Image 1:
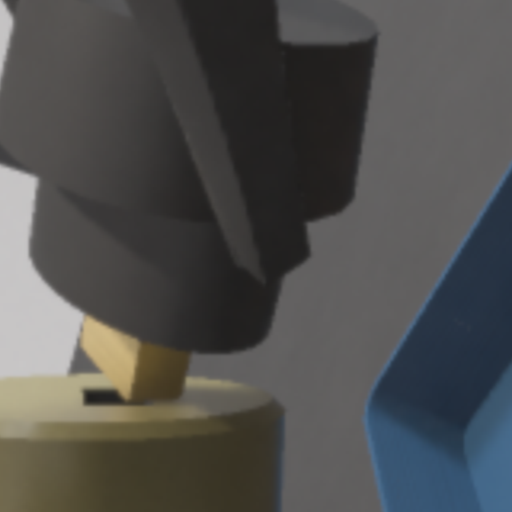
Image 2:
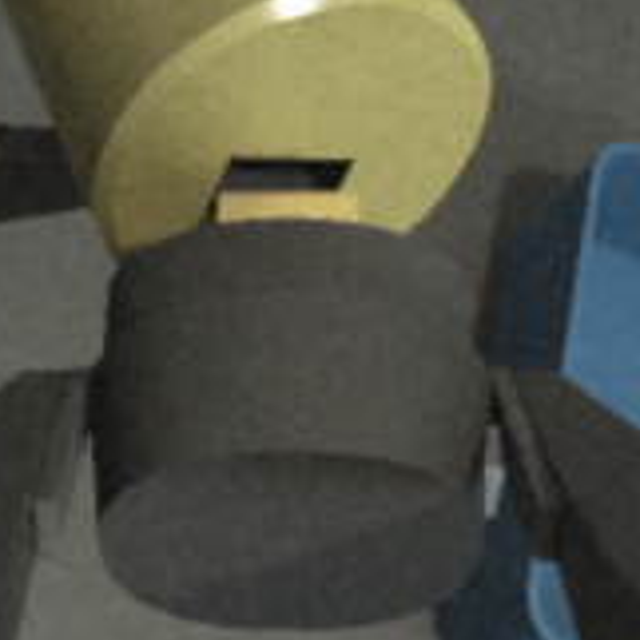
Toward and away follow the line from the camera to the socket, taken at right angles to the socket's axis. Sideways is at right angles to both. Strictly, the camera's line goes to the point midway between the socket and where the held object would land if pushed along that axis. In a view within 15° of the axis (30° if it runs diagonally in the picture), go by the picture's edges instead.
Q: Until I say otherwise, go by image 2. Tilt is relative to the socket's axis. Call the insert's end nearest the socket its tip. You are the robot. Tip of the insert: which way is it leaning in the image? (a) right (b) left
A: a

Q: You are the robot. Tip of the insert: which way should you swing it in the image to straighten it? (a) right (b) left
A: b

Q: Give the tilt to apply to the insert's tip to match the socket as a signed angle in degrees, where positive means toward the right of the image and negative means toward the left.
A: -20°

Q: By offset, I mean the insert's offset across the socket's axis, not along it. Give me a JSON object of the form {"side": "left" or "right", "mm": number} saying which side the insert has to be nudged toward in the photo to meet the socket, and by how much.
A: {"side": "right", "mm": 0.8}

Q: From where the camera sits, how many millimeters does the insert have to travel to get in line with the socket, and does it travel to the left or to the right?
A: 0.8 mm, to the right

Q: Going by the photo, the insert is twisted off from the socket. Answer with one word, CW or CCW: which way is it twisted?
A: CCW

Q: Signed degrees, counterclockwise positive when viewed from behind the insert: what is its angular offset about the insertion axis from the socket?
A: +23

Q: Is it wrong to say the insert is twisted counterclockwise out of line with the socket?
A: No

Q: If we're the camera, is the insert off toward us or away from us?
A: away from us

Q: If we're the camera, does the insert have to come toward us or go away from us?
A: toward us

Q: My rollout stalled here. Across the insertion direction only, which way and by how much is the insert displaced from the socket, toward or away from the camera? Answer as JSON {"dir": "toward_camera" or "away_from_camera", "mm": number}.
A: {"dir": "away_from_camera", "mm": 1.4}
